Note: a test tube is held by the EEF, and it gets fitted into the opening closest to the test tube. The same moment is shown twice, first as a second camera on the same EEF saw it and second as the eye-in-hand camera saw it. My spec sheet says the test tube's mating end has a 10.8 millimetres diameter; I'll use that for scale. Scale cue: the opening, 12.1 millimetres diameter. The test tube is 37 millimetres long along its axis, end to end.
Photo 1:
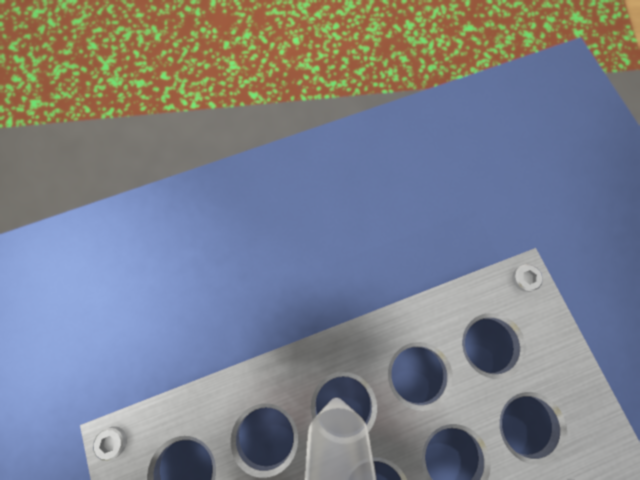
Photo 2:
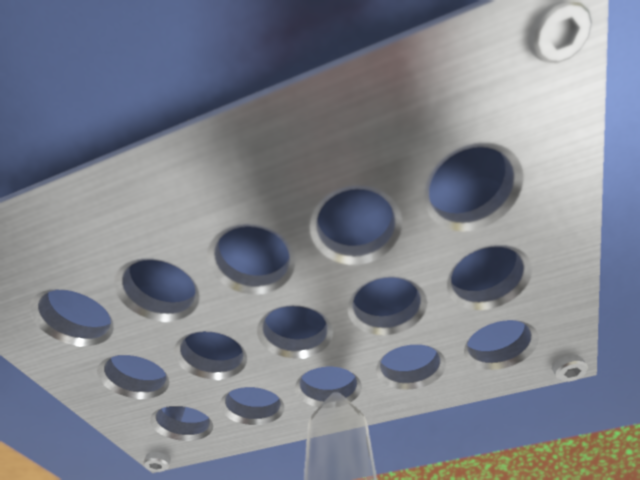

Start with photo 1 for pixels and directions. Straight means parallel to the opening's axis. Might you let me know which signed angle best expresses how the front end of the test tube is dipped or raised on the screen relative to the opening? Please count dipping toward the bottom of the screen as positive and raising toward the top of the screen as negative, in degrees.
-24°
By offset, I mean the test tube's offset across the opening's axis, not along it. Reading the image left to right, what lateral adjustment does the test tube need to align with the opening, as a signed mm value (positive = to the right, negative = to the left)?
+1.5 mm
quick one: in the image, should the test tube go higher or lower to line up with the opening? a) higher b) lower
b
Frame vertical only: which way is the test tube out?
Toward the top
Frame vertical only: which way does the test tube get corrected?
Toward the bottom
